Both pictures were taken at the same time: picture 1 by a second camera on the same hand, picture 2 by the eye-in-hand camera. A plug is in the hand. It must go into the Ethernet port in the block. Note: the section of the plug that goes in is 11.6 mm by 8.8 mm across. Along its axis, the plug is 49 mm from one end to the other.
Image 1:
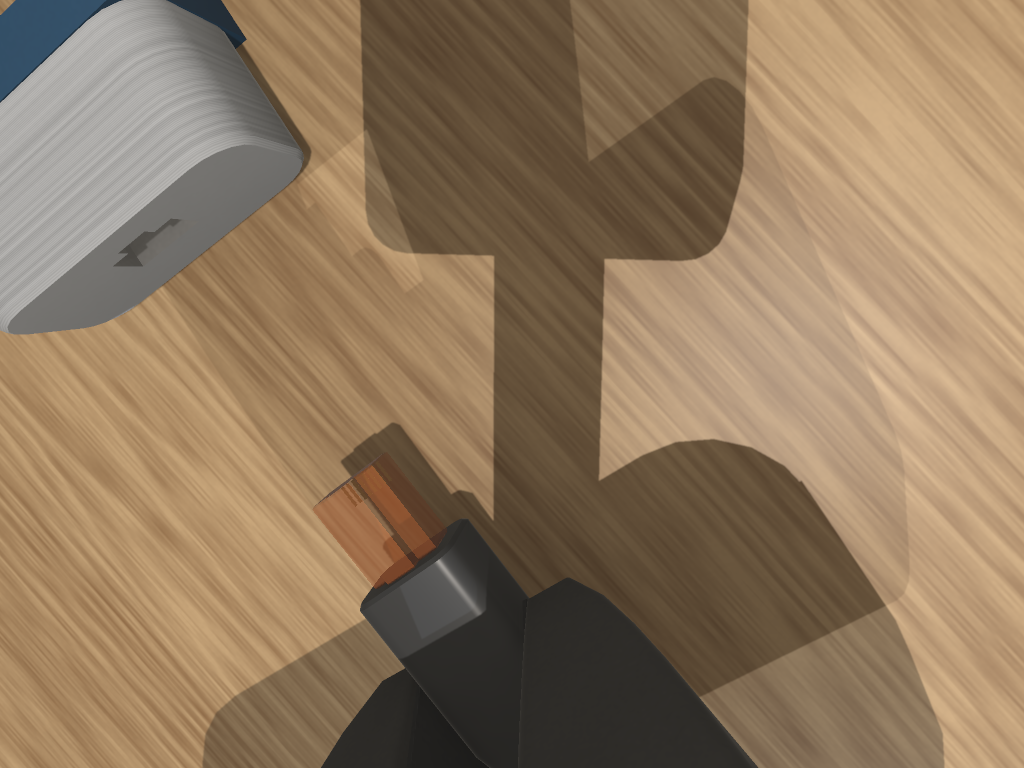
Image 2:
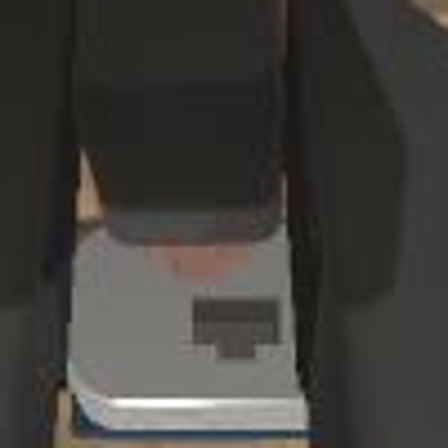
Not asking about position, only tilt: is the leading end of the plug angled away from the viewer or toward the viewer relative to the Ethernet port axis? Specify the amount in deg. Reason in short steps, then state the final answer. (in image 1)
Leading end at (349, 479)
30 mm back along its center line: (475, 639)
If it were straight, that would be at (463, 652)
The difference has a component of 2.1 px away from the viewer
At about 1.69 px/mm, that's 2.1 / 1.69 = 1.2 mm
Its tail end leans asin(1.2 / 30) = 2° that way, so its leading end points toward the viewer
Final answer: Toward, 2 degrees
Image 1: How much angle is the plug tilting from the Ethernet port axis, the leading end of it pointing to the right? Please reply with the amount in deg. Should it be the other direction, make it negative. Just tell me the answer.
-5
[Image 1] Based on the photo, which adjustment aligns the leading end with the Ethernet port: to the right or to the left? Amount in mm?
Left, 4.5 mm
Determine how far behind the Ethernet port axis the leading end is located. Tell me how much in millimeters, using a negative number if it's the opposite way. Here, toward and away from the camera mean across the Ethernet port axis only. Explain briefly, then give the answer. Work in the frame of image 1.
Image 1: leading end at (349, 479), Ethernet port at (156, 243)
Image 2: leading end at (199, 235), Ethernet port at (236, 321)
Let g be the gap along the axis, d the offset away from image 1's camera, and s the offset to the right in image 1
s ≈ 4.5 mm
In image 1 it looks 40.6 mm out along the axis: 0.94 g + 0.34 d - 0.01 s = 40.6
In image 2 it looks 9.0 mm out along the axis: 0.24 g + 0.91 d + 0.33 s = 9.0
Solving: g = 44.5 mm, d = -3.5 mm
Final answer: -3.5
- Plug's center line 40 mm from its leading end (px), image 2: (179, 68)
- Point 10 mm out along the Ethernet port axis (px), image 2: (238, 303)
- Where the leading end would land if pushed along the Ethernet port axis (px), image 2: (195, 326)
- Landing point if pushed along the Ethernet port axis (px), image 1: (179, 221)
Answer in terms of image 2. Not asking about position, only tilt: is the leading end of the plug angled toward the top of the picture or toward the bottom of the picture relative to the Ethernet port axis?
Down
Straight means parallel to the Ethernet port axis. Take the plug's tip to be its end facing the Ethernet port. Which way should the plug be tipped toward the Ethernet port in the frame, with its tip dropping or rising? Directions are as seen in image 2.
rising
